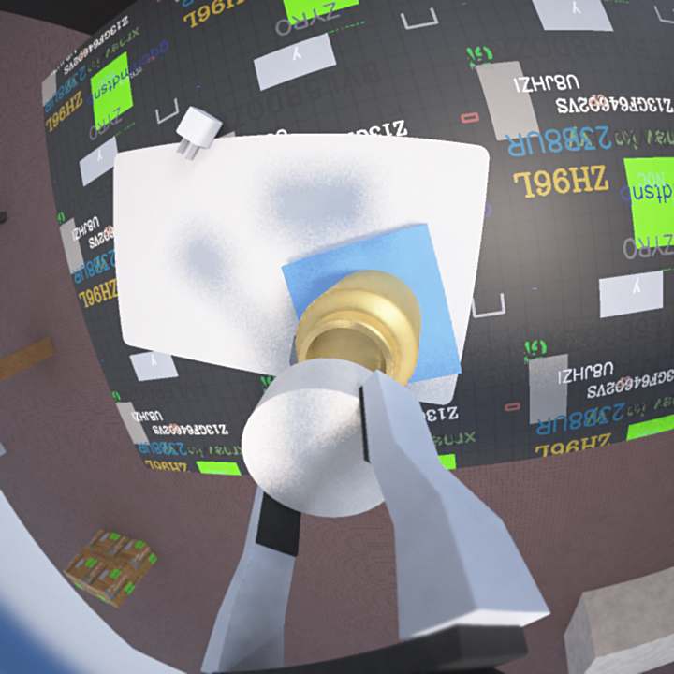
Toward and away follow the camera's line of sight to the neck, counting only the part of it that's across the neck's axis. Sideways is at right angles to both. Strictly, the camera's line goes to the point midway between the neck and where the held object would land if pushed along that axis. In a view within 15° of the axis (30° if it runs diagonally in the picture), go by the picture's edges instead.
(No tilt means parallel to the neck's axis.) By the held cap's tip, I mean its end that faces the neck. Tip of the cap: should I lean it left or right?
Right.

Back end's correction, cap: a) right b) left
b

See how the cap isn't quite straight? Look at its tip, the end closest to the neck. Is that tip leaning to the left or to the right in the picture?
Left

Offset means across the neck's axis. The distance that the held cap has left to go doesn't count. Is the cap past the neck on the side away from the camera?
Yes

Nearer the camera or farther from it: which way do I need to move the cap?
Nearer the camera.

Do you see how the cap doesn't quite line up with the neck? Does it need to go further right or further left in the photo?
It needs to go further left.

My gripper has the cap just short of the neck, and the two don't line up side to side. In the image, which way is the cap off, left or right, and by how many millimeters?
Right, 5.6 mm

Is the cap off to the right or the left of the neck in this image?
The right
